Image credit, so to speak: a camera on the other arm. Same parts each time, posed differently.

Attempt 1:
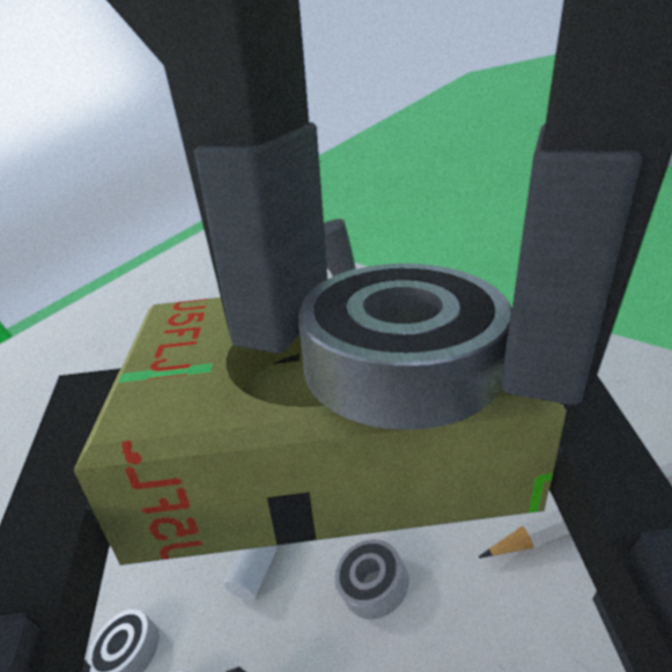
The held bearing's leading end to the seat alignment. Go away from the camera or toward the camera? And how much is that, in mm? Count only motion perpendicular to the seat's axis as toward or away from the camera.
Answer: 8 mm away

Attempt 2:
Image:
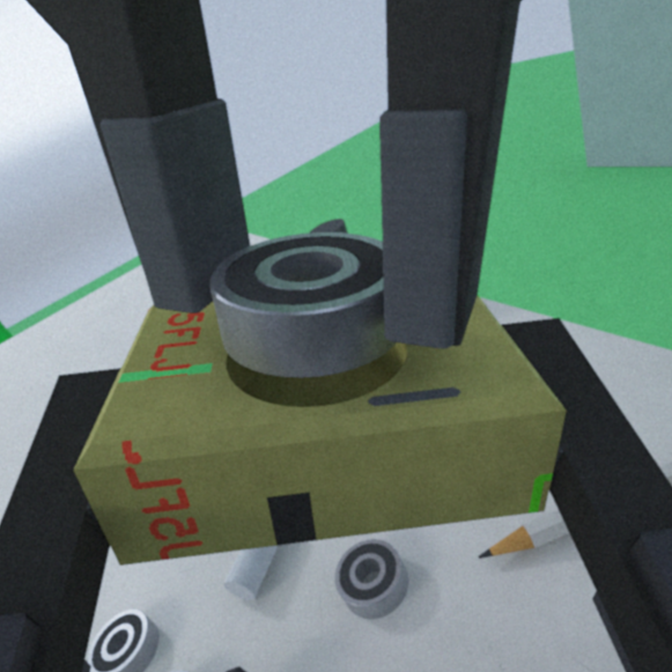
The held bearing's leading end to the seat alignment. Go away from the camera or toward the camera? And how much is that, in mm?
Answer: 0 mm

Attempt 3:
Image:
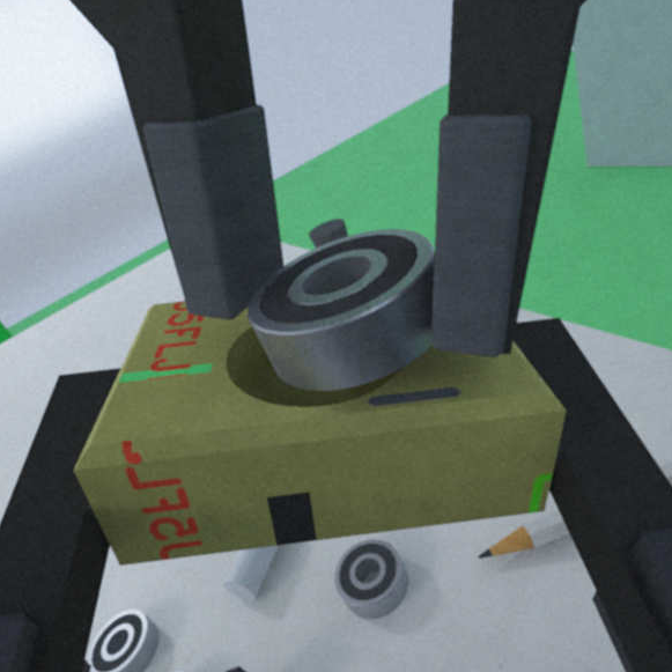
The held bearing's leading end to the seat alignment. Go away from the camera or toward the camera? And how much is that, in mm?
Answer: 2 mm away

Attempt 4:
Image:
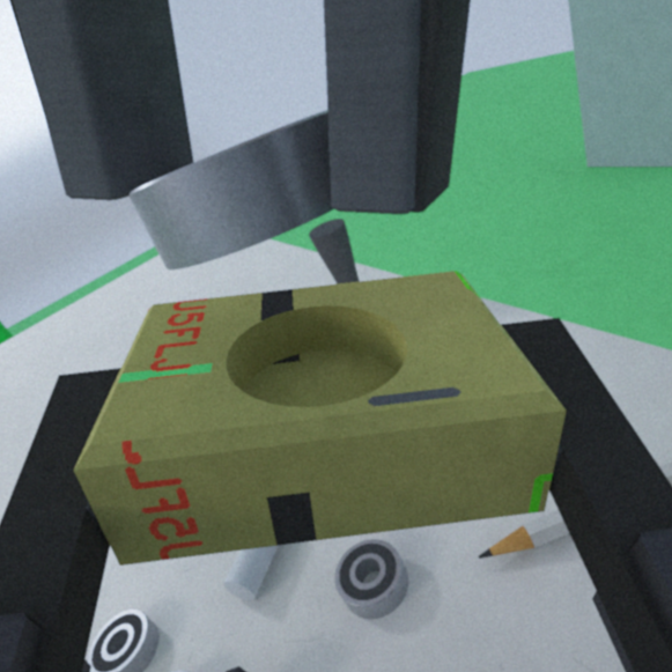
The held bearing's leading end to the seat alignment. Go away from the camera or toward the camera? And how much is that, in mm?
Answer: 3 mm away
